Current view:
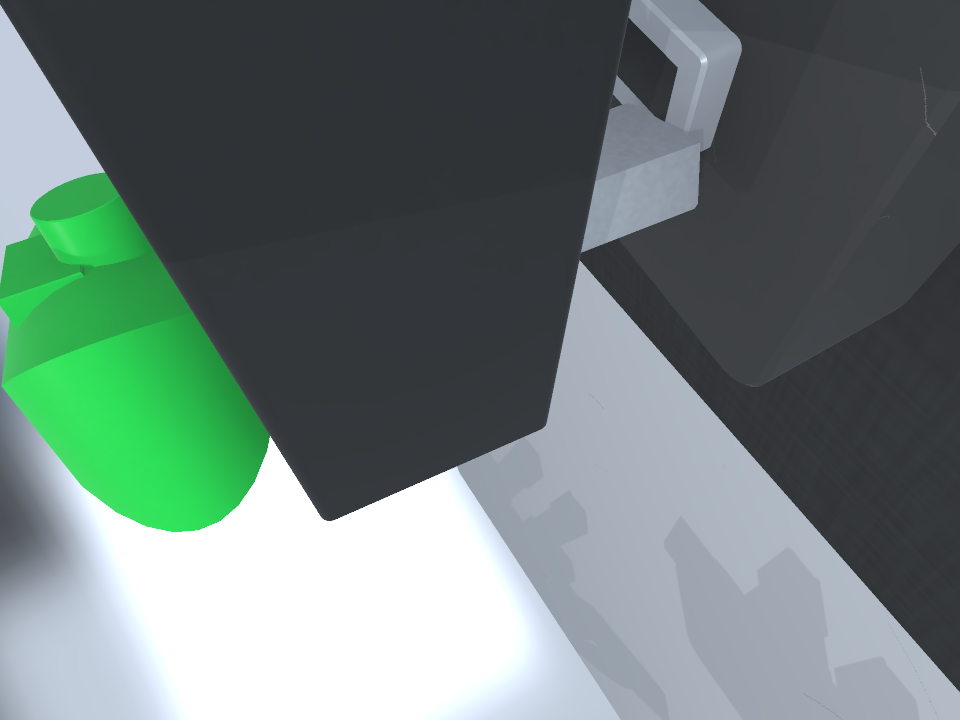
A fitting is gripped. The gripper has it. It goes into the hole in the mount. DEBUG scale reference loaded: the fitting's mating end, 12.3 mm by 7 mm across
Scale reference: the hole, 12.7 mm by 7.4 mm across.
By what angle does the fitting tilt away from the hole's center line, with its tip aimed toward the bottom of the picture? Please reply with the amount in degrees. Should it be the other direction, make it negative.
5
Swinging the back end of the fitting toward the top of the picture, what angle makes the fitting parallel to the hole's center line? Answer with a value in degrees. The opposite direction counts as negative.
-5
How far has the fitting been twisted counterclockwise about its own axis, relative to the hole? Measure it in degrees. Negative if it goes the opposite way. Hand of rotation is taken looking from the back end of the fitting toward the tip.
22
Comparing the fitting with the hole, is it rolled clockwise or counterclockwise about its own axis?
Counterclockwise
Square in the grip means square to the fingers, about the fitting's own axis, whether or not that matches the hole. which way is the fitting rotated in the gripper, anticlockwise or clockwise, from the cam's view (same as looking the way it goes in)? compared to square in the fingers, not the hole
anticlockwise
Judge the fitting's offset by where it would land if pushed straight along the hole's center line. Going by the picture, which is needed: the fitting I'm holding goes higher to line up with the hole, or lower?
higher
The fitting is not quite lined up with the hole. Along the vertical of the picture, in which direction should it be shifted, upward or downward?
Upward
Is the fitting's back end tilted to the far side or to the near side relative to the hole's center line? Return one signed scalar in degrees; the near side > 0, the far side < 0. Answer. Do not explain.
0
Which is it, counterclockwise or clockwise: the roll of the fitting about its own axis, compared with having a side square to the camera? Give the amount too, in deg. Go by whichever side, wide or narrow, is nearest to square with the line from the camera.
32° clockwise
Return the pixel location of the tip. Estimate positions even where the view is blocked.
(664, 152)
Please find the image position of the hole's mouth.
(633, 59)
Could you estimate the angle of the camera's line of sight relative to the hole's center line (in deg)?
60
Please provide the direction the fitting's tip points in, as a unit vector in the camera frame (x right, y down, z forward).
[0.90, -0.37, 0.21]
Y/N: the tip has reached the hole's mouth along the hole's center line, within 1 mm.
Yes
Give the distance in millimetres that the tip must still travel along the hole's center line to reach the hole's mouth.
0.6 mm
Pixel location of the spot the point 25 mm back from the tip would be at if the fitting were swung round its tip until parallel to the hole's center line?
(451, 253)
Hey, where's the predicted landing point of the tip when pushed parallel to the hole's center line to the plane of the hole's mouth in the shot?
(669, 150)
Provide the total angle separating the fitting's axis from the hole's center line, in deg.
5
